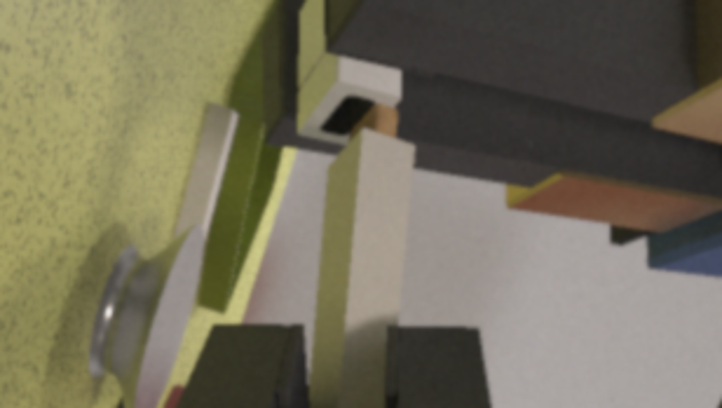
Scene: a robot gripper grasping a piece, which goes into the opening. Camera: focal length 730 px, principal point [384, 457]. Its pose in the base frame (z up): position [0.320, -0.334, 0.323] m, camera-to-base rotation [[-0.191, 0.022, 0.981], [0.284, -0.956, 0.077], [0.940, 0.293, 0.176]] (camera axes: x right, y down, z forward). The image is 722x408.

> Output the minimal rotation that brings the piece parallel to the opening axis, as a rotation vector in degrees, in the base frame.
[-5, 1, 3]
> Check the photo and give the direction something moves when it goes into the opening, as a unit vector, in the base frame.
[0.00, 0.96, -0.27]
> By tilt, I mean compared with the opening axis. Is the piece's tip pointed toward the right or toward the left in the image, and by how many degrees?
Toward the right, 4°
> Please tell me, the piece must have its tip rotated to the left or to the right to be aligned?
To the left.
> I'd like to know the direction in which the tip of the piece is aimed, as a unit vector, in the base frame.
[0.05, 0.98, -0.20]
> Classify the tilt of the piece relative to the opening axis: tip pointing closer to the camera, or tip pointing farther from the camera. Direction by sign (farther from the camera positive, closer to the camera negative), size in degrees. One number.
4
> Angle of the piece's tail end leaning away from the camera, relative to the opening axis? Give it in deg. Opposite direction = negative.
-4
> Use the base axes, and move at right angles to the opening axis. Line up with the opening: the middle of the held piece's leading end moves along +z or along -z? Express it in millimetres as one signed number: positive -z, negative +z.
5
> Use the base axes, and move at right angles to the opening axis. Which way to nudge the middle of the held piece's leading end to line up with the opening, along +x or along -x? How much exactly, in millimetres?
0 mm
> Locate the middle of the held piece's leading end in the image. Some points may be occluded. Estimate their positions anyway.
[372, 122]
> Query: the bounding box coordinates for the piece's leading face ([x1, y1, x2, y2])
[350, 103, 396, 140]
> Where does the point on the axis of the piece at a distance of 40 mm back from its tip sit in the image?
[353, 339]
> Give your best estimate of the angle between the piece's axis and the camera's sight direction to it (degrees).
60°
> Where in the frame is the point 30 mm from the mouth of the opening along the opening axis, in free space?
[343, 283]
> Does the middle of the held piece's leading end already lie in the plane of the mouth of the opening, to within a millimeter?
yes
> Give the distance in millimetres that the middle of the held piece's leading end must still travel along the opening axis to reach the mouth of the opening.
1 mm
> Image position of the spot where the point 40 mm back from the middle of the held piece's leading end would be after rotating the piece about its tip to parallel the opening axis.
[368, 343]
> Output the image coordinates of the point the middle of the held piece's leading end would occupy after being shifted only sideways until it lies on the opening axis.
[346, 119]
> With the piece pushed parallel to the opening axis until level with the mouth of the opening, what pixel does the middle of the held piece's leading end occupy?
[372, 119]
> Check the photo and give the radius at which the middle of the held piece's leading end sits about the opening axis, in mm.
5 mm
